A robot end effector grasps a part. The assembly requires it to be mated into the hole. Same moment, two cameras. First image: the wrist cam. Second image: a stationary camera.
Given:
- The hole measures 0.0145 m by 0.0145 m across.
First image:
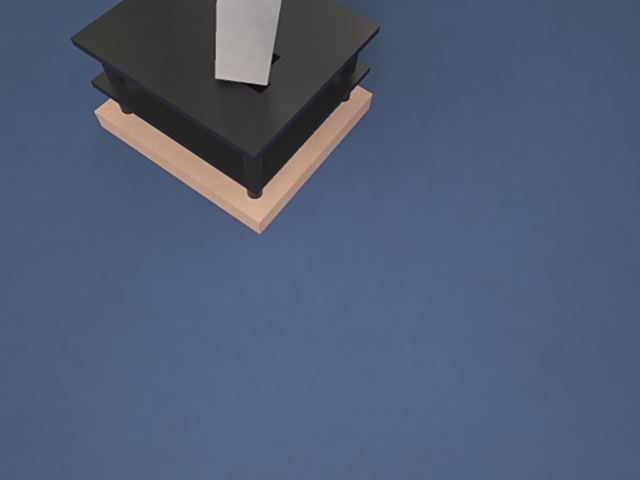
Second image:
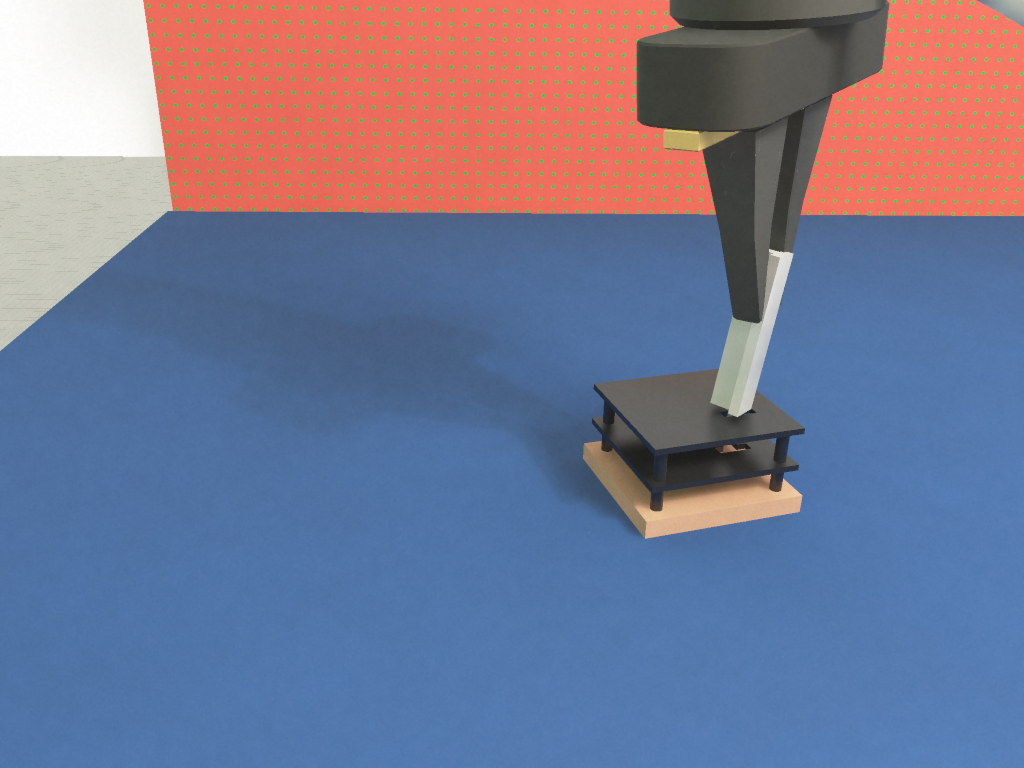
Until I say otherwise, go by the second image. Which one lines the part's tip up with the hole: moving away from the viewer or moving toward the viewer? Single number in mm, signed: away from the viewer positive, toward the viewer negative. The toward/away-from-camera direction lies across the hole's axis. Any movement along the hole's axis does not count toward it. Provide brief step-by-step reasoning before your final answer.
The second image: bottom at (728, 406), hole at (731, 407)
The first image: bottom at (242, 61), hole at (256, 66)
Let g be the gap along the axis, d the offset away from the second image's camera, and s the offset to the right in the second image
s ≈ -1.3 mm
In the second image it looks 0.0 mm out along the axis: 0.91 g + 0.43 d = 0.0
In the first image it looks -3.6 mm across the axis (right is positive): 0.95 d + 0.3 s = -3.6
Solving: g = 1.6 mm, d = -3.4 mm
So: 3.4
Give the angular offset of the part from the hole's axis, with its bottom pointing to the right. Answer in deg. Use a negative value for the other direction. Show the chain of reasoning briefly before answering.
Bottom at (728, 406)
50 mm back along its center line: (759, 289)
If it were straight, that would be at (743, 289)
The difference has a component of 16.3 px to the right
At about 2.68 px/mm, that's 16.3 / 2.68 = 6.1 mm
Its upper end leans asin(6.1 / 50) = 7° that way, so its bottom points to the left
So: -7
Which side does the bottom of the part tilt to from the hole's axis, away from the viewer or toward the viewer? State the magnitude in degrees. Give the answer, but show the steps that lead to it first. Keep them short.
Bottom at (728, 406)
50 mm back along its center line: (759, 289)
If it were straight, that would be at (743, 289)
The difference has a component of 3.6 px away from the viewer
At about 0.82 px/mm, that's 3.6 / 0.82 = 4.4 mm
Its upper end leans asin(4.4 / 50) = 5° that way, so its bottom points toward the viewer
So: 5° toward
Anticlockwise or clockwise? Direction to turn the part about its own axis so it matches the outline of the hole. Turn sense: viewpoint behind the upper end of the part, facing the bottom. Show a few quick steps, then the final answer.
Across its bottom, its midline runs from (713, 401) to (744, 412)
Matched to the hole, that would run from (720, 399) to (737, 414)
So it's rolled about 36° anticlockwise
So: Clockwise
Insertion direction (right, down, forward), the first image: [-0.08, 0.43, 0.90]
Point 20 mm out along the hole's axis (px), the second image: (737, 362)
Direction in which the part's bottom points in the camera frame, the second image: [-0.15, 0.92, 0.37]
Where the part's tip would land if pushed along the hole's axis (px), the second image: (728, 410)
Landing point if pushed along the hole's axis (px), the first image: (243, 65)
